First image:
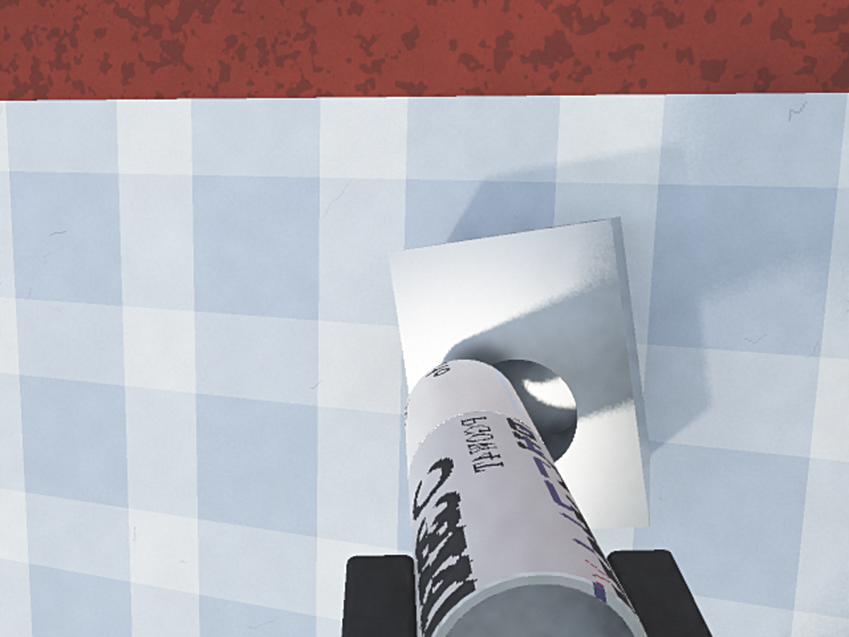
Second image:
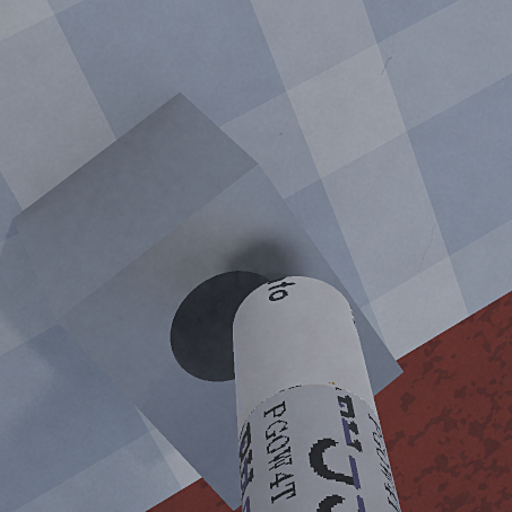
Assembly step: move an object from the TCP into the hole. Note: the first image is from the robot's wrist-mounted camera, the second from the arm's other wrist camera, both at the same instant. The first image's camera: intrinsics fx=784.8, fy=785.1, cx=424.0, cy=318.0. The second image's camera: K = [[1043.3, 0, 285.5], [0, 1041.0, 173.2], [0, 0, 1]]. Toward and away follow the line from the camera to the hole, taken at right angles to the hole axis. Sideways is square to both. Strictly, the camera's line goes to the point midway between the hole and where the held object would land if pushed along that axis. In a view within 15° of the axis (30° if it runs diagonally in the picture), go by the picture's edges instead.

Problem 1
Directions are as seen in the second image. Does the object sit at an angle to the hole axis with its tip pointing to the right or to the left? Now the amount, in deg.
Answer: Right, 18 degrees
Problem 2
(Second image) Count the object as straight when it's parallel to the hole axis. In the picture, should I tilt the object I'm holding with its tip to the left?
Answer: Yes
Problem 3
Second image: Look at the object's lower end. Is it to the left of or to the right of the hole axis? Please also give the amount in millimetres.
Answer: Right, 7.6 mm
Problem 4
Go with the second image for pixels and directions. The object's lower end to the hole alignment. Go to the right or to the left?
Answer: Left
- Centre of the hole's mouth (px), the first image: (518, 416)
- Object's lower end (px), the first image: (462, 414)
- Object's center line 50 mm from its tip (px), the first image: (509, 580)
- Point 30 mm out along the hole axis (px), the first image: (480, 476)
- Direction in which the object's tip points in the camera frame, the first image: [-0.04, -0.20, 0.98]
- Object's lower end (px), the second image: (293, 327)
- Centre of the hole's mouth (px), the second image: (229, 327)
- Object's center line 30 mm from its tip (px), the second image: (313, 463)
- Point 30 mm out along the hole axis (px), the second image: (309, 435)
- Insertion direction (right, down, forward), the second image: [-0.39, -0.34, 0.86]
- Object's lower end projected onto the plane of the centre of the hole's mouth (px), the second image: (276, 307)
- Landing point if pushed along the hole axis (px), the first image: (471, 404)
